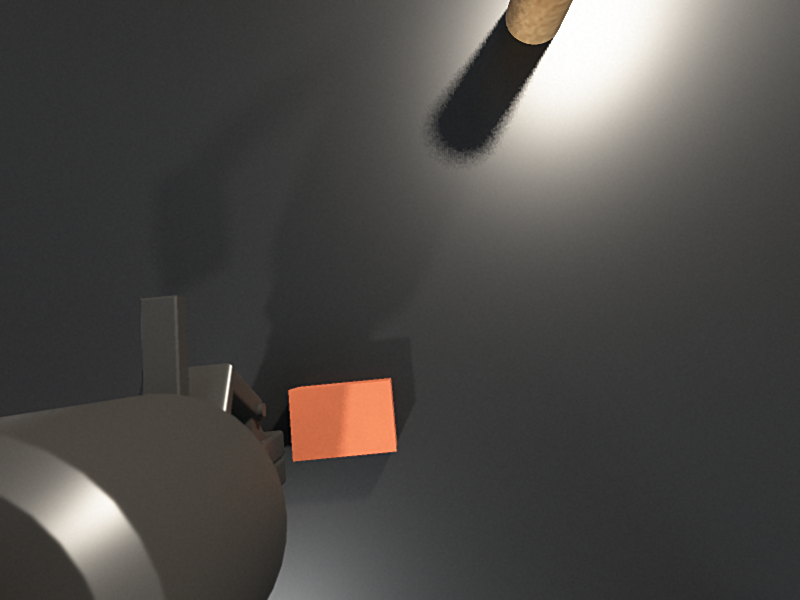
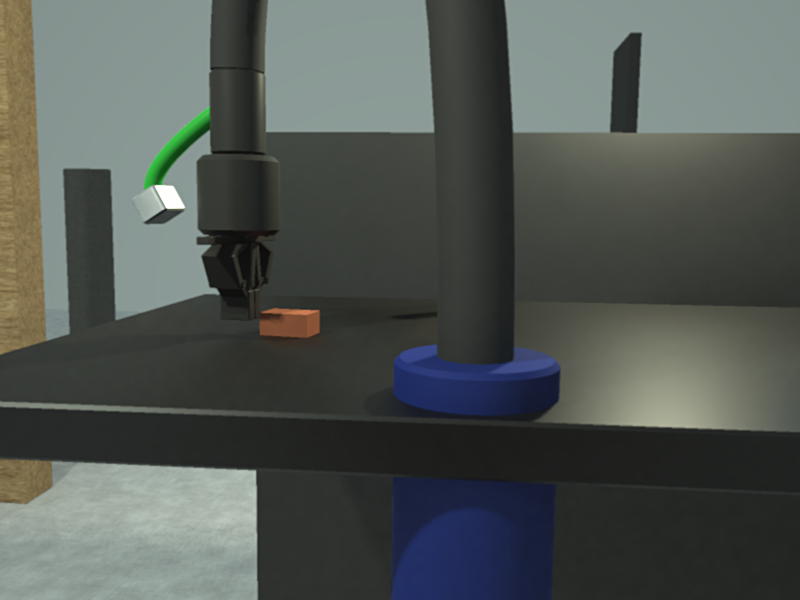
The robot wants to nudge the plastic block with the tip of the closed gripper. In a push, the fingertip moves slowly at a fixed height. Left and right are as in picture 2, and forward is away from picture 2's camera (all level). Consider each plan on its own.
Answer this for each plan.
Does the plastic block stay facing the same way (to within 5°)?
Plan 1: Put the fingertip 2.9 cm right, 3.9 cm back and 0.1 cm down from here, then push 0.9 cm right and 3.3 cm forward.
Yes.
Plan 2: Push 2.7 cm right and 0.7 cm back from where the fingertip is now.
No.
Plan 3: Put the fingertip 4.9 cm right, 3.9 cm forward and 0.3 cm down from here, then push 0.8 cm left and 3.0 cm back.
Yes.
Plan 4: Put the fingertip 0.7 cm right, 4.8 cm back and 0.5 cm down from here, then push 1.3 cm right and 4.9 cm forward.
No.
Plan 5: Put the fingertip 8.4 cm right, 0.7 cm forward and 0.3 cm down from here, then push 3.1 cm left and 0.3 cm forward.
No.
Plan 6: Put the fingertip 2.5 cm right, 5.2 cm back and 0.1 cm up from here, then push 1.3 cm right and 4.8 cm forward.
Yes.
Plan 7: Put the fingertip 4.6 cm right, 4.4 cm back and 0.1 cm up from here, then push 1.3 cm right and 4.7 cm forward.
No.
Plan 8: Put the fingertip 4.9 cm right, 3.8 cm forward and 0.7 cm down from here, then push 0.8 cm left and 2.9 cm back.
Yes.
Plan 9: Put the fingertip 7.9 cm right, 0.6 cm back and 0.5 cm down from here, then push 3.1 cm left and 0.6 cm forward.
Yes.
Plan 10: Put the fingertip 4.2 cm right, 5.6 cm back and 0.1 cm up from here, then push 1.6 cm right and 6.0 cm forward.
No.
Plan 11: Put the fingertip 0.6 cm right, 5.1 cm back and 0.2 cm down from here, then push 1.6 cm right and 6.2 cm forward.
No.
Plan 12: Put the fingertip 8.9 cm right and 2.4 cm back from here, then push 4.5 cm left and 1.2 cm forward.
No.
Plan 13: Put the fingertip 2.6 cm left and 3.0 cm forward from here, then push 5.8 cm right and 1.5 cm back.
No.
